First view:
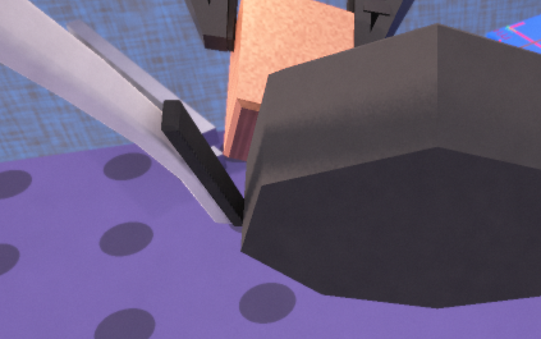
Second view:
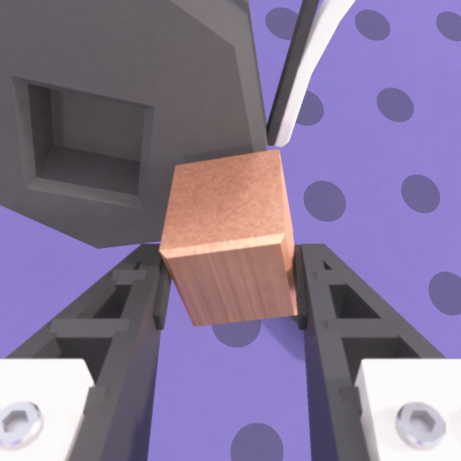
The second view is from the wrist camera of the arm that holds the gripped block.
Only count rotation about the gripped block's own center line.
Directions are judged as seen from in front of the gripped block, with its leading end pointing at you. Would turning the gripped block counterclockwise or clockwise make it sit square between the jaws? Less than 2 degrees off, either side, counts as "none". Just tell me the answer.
Counterclockwise
